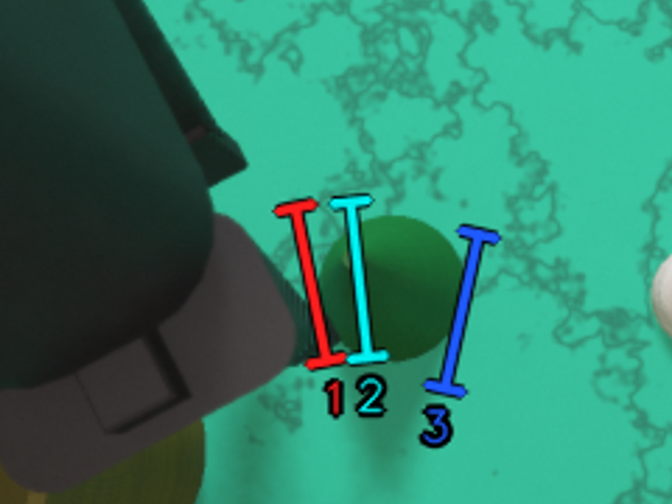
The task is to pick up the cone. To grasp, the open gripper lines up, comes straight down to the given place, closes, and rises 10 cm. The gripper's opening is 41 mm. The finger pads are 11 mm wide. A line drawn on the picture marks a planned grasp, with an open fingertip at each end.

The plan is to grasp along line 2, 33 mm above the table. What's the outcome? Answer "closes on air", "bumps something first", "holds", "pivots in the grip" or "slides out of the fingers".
holds
